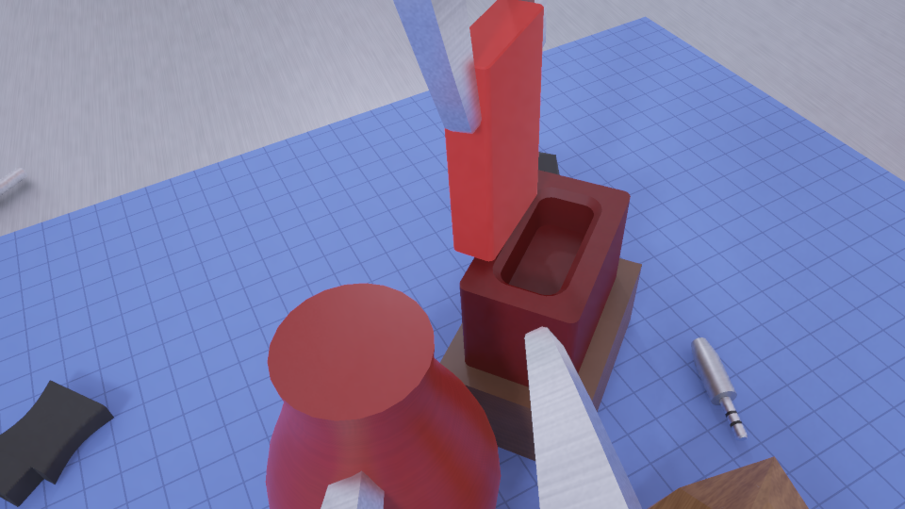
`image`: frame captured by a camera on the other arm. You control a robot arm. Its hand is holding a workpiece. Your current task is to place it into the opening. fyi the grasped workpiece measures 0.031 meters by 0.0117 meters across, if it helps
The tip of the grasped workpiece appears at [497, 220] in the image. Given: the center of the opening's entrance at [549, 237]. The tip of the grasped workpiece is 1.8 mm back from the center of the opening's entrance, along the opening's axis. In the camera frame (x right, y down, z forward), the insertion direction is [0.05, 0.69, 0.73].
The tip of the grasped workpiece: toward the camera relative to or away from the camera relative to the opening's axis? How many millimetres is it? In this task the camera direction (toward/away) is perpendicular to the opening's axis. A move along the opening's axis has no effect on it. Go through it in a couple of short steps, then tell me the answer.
Tip at [497, 220], opening at [549, 237]
Gap along the axis ≈ 1.8 mm
Pushed straight in, it lands at [497, 225]
Its miss has a component of 11.2 px away from the camera
Scale that way ≈ 2.61 px/mm
Offset = 11.2 / 2.61 = 4.3 mm
Answer: away, 4.3 mm
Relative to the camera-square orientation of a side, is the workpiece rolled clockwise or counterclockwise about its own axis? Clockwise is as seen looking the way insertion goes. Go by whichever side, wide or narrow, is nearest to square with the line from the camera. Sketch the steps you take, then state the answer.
Across its tip, its midline runs from [477, 214] to [516, 226]
Square to the camera, that would run from [475, 220] to [518, 220]
So it's rolled about 25° clockwise
Answer: clockwise
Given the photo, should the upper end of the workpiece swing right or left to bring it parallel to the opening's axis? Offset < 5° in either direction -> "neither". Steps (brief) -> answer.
Tip at [497, 220]
50 mm back along its center line: [494, 51]
If it were straight, that would be at [495, 55]
The difference has a component of 1.5 px left
At about 4.55 px/mm, that's 1.5 / 4.55 = 0.3 mm
Its upper end leans asin(0.3 / 50) = 0° that way
Answer: neither
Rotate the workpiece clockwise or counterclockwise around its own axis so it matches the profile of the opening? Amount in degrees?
counterclockwise, 3°
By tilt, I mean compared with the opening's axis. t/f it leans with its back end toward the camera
false
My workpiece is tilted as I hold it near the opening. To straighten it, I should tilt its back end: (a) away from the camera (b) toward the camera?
b
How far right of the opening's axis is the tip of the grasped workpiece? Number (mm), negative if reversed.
-14.1
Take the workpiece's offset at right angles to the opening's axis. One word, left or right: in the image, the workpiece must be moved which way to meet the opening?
right
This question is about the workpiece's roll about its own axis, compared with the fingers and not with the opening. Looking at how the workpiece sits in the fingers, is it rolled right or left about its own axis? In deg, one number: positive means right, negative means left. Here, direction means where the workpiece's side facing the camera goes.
0
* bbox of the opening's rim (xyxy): [495, 189, 598, 293]
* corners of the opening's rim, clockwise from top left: [543, 189], [598, 203], [556, 293], [495, 275]
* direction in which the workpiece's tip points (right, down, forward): [0.06, 0.71, 0.70]
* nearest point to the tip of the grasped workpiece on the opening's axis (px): [549, 232]
